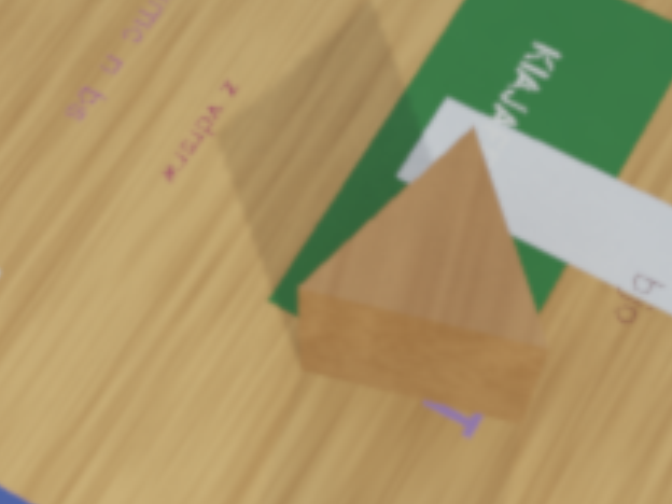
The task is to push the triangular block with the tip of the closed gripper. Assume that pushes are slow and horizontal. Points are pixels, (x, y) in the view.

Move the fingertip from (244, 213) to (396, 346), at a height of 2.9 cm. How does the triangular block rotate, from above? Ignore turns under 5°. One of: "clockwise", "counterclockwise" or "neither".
counterclockwise
